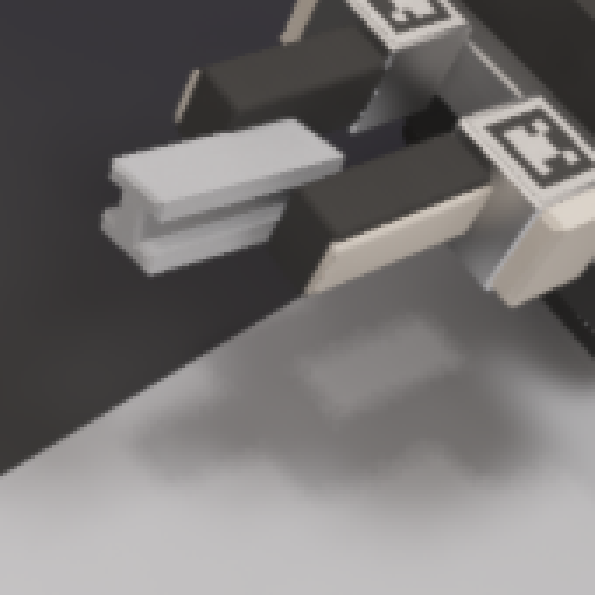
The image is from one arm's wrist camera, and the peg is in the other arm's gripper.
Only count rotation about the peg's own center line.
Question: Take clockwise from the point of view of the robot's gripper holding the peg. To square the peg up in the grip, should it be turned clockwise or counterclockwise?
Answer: Counterclockwise
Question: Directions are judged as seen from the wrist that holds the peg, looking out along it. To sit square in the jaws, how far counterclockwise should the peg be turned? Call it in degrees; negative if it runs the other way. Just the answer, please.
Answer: 17
